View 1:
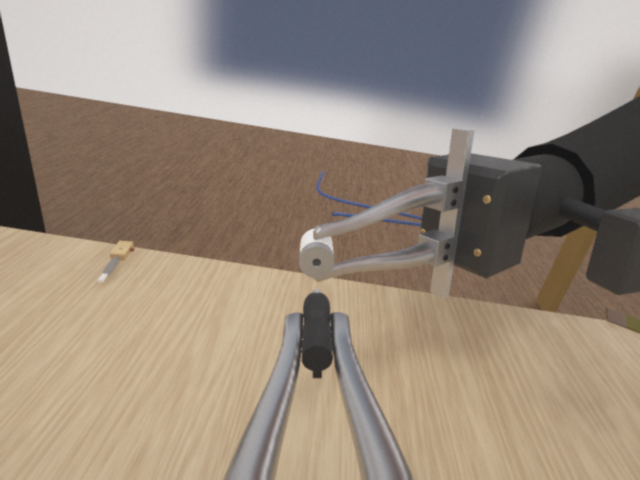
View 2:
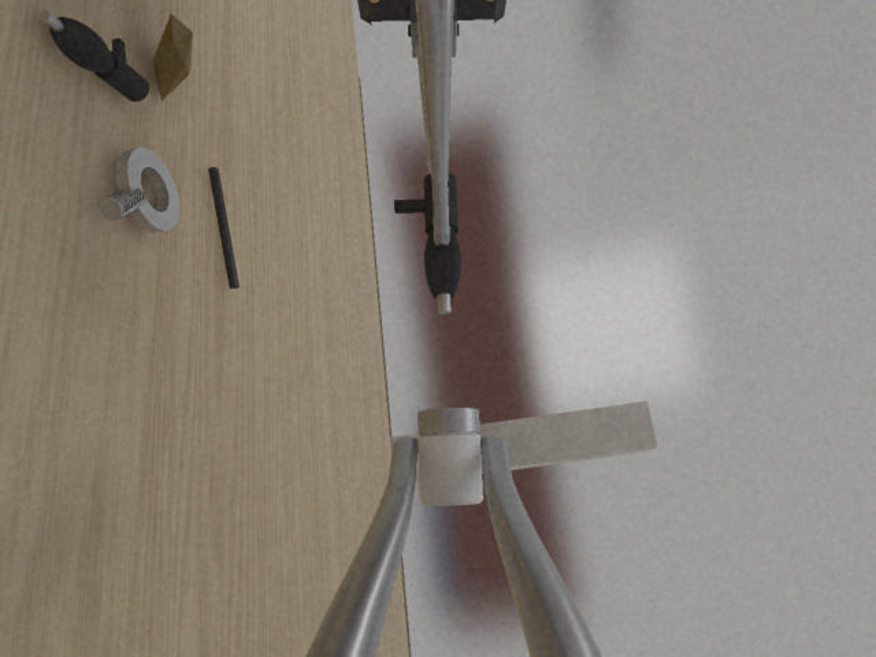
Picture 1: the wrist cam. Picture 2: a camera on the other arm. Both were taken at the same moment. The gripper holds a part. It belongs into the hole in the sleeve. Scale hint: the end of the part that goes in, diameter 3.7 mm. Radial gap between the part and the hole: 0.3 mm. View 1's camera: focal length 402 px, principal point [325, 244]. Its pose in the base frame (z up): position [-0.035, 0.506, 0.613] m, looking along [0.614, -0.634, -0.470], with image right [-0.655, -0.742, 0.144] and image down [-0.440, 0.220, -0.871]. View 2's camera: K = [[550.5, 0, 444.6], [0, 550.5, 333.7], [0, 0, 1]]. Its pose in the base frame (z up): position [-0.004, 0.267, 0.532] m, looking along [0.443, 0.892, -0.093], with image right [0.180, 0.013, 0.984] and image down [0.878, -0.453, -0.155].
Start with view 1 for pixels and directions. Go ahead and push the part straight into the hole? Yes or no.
Yes. It's lined up and straight, so guide it straight in.
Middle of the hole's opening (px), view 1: [316, 262]
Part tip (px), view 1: [316, 292]
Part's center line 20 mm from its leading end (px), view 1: [316, 320]
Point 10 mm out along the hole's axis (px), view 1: [316, 272]
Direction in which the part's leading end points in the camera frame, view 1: [-0.02, -0.39, 0.92]
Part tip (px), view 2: [444, 312]
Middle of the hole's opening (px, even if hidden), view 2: [448, 411]
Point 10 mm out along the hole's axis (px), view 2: [447, 374]
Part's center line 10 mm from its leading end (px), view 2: [443, 279]
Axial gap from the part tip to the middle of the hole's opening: 27.9 mm
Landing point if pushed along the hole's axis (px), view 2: [447, 411]
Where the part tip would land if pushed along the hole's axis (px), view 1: [316, 263]
